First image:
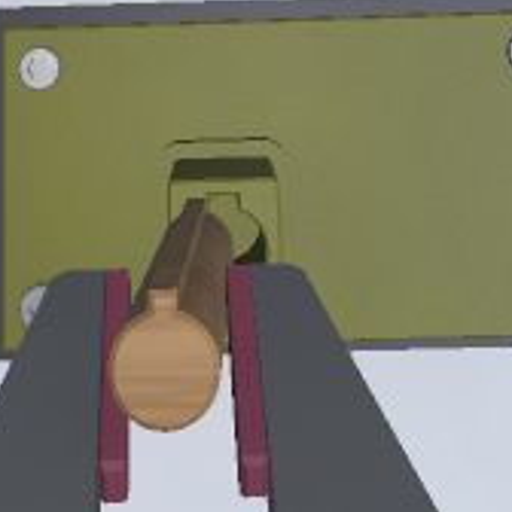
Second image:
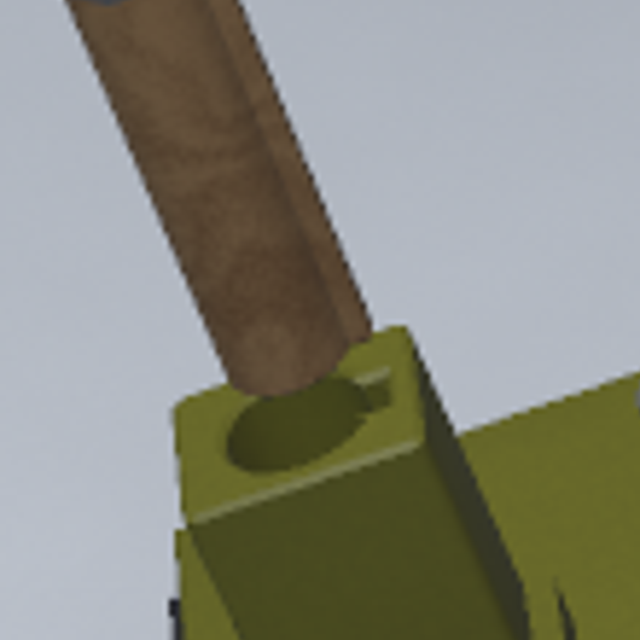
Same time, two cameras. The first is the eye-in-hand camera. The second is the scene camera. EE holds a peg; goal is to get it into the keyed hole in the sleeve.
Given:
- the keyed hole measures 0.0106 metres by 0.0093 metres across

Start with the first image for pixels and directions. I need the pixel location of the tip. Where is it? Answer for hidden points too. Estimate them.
(198, 247)
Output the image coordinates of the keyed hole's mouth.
(225, 251)
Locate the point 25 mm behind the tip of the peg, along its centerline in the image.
(186, 289)
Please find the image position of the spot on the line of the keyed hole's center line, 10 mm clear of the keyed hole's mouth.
(225, 268)
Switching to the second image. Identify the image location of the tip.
(291, 360)
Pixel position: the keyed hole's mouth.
(294, 418)
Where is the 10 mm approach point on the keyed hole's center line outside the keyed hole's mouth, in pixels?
(237, 294)
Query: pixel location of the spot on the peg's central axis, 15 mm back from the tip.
(209, 166)
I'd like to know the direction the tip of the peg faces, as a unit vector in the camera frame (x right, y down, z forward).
[0.26, 0.78, 0.56]
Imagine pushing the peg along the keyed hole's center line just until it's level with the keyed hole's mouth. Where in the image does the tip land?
(303, 385)
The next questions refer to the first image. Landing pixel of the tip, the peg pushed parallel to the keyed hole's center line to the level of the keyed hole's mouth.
(198, 244)
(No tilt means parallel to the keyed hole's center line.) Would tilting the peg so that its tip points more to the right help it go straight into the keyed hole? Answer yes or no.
no
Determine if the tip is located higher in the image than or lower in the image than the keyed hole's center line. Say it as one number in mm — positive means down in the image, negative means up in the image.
-0.7
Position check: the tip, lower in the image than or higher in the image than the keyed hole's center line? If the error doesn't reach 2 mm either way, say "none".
none
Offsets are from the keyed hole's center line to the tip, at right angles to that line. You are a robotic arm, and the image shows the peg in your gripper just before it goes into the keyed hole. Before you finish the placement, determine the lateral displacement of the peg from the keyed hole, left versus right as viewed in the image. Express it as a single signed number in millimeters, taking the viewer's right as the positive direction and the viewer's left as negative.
-3.1 mm
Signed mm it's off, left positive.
3.1 mm
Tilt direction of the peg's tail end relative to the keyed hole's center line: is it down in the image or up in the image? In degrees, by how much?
1° up
